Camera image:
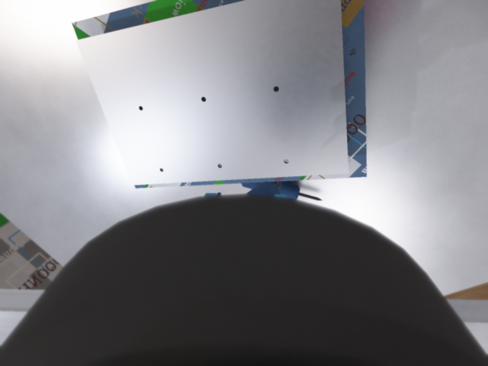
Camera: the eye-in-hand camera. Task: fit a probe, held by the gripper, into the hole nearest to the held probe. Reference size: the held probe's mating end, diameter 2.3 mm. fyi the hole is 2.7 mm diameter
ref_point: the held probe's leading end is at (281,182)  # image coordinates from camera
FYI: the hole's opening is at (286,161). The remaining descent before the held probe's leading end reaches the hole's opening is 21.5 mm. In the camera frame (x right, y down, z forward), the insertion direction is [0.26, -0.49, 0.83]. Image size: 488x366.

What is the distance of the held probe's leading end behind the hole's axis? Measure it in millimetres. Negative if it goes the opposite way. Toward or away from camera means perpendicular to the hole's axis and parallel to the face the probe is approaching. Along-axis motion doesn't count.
1.4

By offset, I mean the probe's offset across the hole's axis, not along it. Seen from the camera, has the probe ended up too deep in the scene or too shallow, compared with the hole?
Too deep

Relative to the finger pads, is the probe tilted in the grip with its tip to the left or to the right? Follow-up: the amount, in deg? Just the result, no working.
24° right

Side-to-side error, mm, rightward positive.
1.2 mm

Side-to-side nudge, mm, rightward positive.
-1.2 mm

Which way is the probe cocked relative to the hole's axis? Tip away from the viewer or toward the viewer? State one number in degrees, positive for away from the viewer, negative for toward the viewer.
10

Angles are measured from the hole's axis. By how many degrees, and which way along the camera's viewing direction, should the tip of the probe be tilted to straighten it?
10° toward the camera
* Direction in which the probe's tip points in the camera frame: [0.43, -0.27, 0.86]
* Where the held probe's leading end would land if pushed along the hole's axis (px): (287,164)
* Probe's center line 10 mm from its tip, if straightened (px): (278,192)
